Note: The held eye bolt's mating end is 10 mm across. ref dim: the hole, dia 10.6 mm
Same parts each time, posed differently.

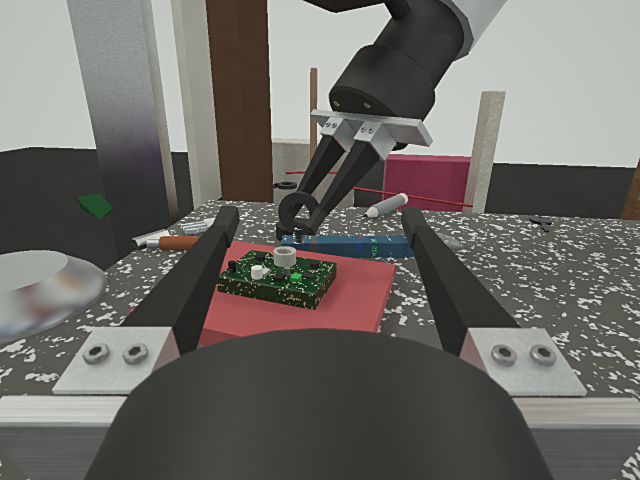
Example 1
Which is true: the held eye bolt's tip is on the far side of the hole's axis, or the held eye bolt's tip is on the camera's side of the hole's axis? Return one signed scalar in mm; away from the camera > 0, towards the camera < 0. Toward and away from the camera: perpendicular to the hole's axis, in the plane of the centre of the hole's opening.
7
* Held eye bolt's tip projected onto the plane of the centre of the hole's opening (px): [298, 247]

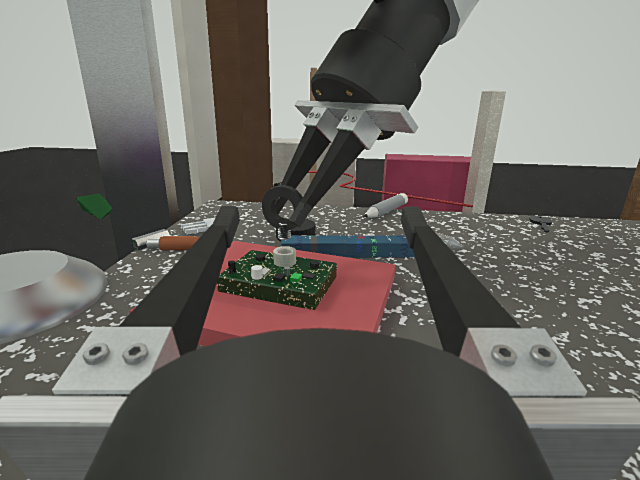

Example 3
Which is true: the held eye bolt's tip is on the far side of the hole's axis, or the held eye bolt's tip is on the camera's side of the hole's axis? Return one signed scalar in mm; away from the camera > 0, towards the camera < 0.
0
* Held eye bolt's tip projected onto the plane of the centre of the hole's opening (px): [284, 250]

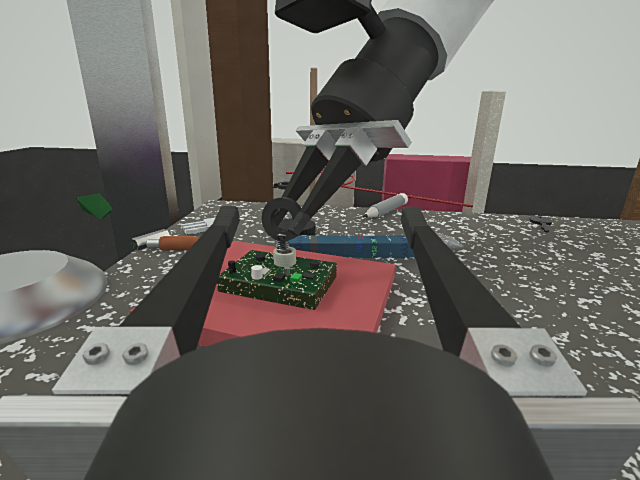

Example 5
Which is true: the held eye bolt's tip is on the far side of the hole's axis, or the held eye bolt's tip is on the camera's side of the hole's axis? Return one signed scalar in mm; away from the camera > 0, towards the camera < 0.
1
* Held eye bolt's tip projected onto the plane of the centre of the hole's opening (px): [282, 250]

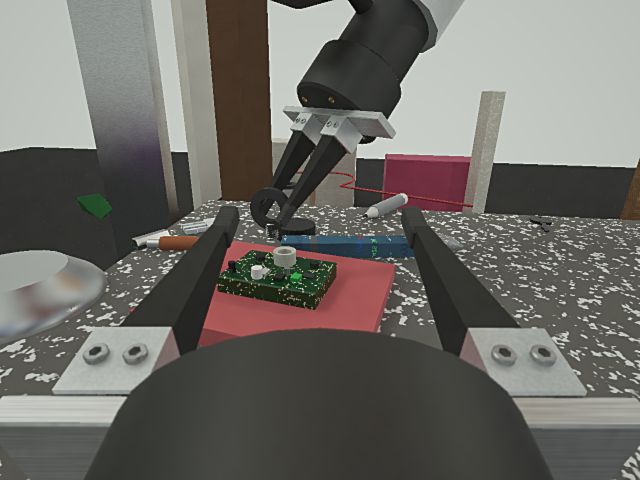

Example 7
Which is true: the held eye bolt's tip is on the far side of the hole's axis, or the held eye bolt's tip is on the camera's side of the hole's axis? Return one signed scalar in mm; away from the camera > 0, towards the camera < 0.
14
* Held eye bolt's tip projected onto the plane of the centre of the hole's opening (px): [272, 244]

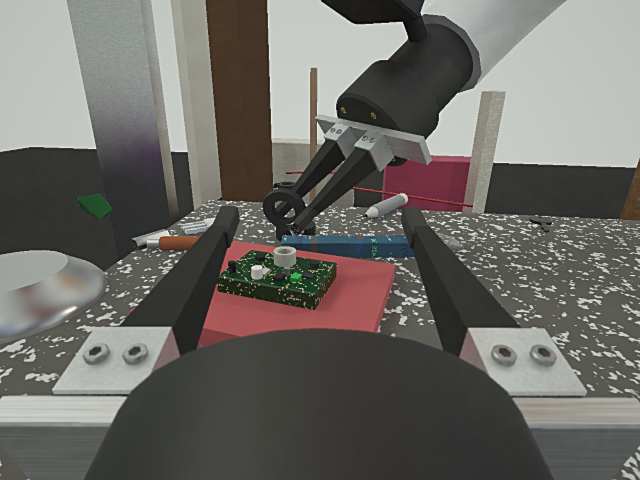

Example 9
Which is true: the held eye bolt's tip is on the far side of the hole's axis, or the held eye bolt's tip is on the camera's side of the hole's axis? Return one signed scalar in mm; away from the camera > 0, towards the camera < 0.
8
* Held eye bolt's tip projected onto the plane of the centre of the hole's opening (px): [298, 246]

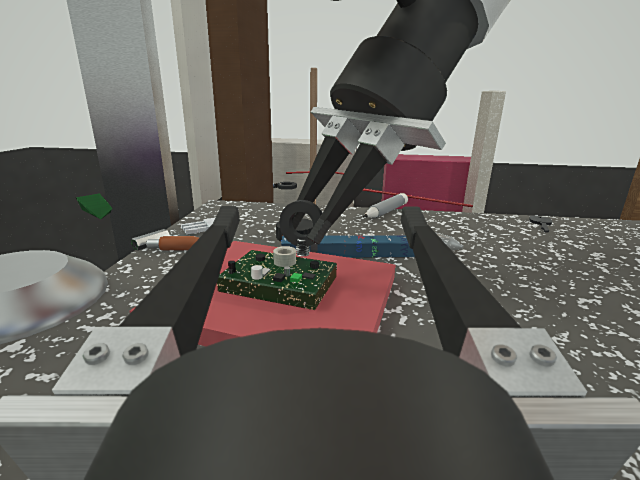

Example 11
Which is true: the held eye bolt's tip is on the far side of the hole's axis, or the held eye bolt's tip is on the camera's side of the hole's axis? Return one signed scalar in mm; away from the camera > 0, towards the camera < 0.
-16
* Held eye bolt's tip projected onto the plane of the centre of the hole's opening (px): [302, 259]
